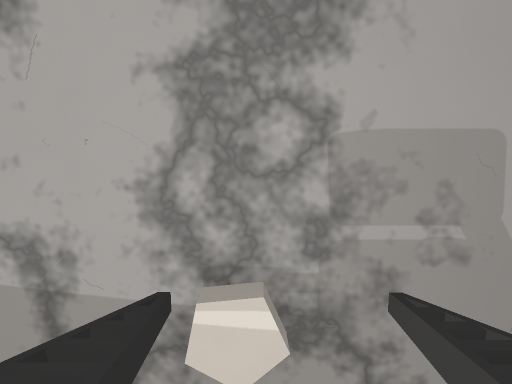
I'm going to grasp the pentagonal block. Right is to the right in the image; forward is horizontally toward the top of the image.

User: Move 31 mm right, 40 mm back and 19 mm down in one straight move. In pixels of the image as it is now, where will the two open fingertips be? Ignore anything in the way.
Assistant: [257, 356] and [426, 357]

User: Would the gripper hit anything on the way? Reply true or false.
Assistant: true
